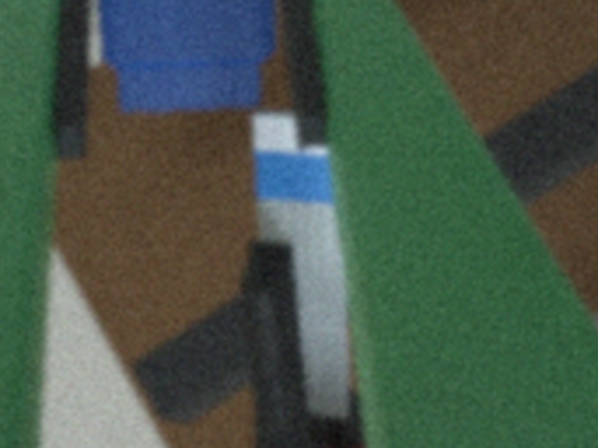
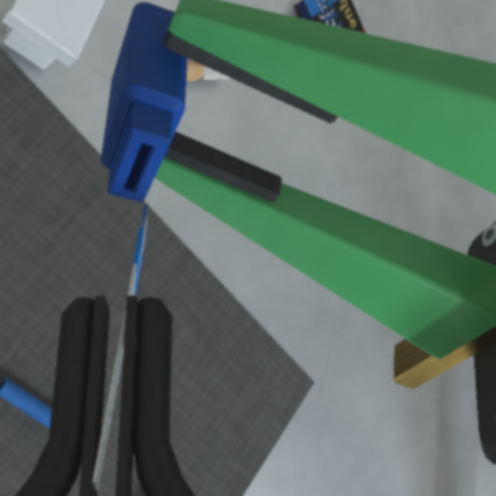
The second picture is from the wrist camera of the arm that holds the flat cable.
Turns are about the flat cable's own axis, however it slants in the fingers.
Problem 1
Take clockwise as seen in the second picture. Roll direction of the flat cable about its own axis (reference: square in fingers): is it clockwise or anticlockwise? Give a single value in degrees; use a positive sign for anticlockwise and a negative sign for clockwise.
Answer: -8
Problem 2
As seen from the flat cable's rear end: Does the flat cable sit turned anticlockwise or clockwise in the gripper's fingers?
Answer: Clockwise
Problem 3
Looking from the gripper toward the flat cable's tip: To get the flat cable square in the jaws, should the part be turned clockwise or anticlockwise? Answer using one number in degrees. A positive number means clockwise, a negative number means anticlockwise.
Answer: -8
